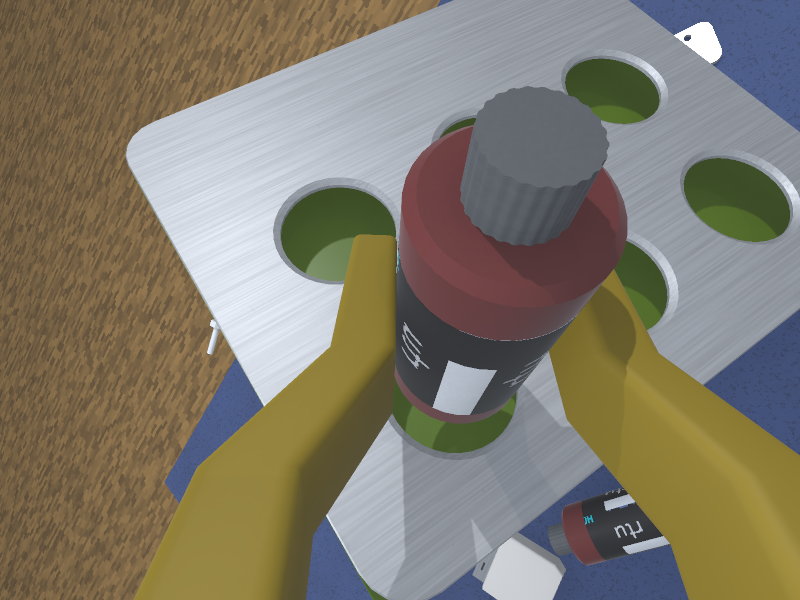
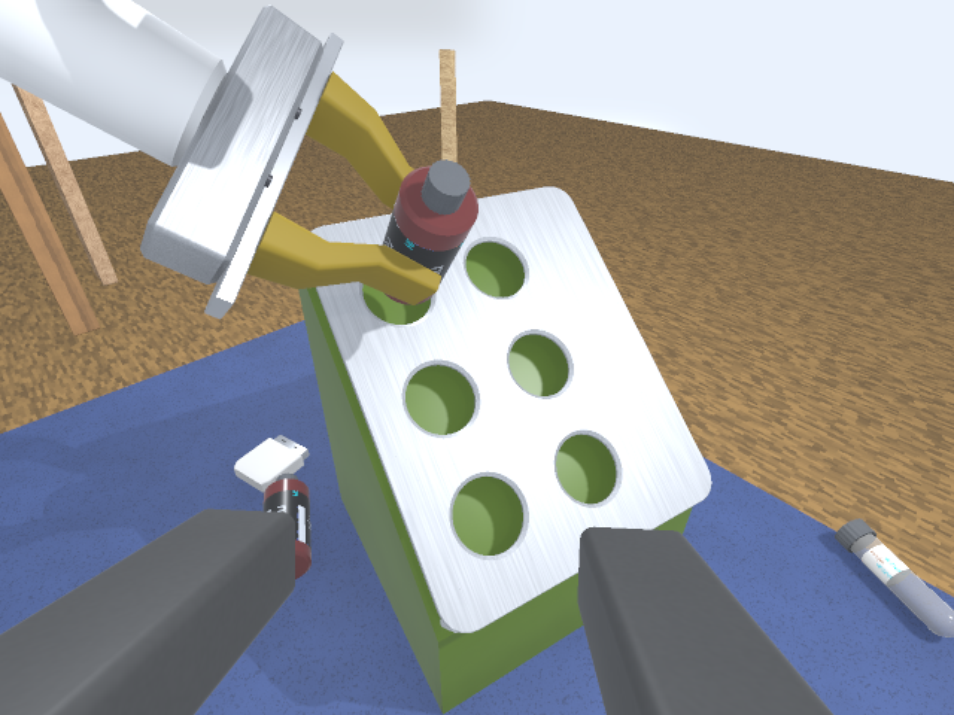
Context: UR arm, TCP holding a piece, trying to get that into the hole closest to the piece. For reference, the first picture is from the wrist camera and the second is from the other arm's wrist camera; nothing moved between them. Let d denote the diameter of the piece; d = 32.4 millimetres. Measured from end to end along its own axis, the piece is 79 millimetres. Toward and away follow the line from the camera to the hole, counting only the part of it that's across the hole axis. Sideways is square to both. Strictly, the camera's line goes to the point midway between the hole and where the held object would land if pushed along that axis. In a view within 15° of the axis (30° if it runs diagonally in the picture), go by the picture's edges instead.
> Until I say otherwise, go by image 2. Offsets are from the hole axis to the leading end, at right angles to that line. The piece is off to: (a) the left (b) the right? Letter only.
b

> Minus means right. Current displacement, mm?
-1.0 mm

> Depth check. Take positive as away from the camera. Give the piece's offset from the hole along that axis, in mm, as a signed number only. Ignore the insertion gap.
+1.2
